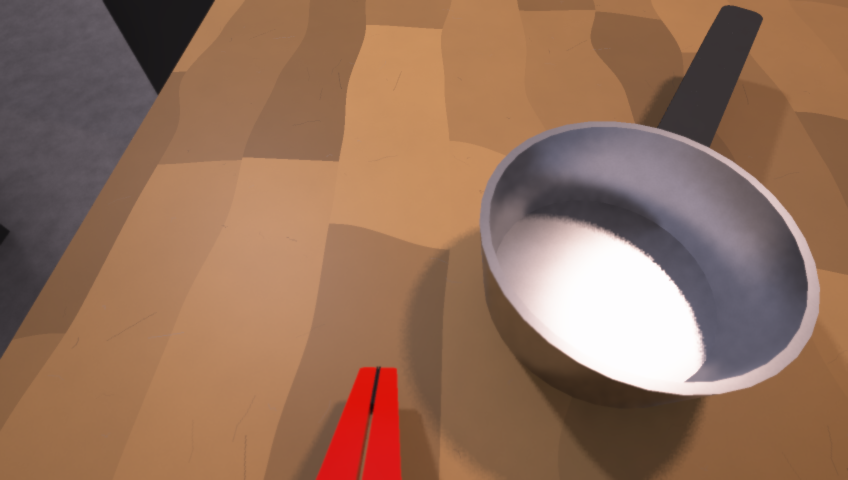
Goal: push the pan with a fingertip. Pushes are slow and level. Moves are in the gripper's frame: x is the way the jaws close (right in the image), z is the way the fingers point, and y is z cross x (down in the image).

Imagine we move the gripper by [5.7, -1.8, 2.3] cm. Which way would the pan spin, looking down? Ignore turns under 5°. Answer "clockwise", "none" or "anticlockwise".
none

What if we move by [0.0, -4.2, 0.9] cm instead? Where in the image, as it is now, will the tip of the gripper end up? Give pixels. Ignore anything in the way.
[379, 251]
